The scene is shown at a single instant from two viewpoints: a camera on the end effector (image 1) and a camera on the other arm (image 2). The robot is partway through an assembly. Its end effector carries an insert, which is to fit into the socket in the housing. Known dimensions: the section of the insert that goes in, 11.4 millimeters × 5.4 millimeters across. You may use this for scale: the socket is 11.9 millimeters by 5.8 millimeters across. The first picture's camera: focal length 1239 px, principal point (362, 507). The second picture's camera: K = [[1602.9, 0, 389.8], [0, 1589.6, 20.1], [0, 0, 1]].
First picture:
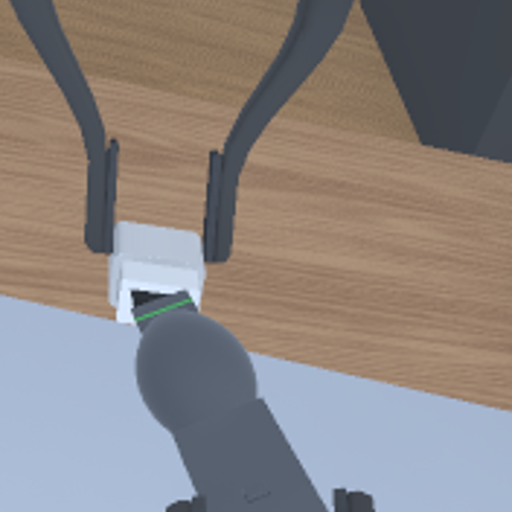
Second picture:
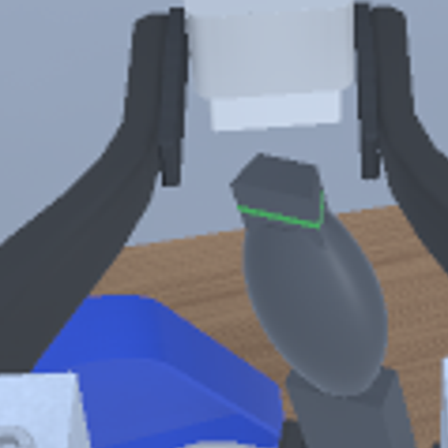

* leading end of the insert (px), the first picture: (162, 310)
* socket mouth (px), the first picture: (158, 306)
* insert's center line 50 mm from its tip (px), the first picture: (224, 434)
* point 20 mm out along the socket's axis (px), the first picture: (161, 356)
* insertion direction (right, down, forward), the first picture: [-0.16, -0.60, 0.78]
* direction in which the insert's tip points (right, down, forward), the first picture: [-0.33, -0.52, 0.79]
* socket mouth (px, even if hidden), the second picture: (274, 95)
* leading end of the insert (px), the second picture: (278, 174)
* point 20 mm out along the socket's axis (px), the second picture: (279, 183)
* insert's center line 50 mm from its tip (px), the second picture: (341, 380)
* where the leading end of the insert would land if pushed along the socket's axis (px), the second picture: (275, 126)
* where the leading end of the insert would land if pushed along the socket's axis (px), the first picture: (160, 285)
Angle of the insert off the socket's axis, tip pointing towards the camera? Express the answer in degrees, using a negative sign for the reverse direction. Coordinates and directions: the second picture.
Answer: -6
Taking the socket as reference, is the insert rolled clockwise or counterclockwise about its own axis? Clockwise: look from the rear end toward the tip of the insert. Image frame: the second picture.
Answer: counterclockwise
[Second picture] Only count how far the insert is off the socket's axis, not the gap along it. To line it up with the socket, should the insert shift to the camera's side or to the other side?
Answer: the other side
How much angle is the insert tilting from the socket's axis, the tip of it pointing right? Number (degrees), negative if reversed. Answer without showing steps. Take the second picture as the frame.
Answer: -9
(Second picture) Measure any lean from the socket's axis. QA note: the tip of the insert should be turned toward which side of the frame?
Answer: Right
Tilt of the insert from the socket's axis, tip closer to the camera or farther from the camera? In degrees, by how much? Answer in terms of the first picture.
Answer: farther, 4°
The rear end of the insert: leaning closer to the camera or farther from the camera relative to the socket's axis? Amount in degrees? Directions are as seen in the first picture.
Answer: closer, 4°
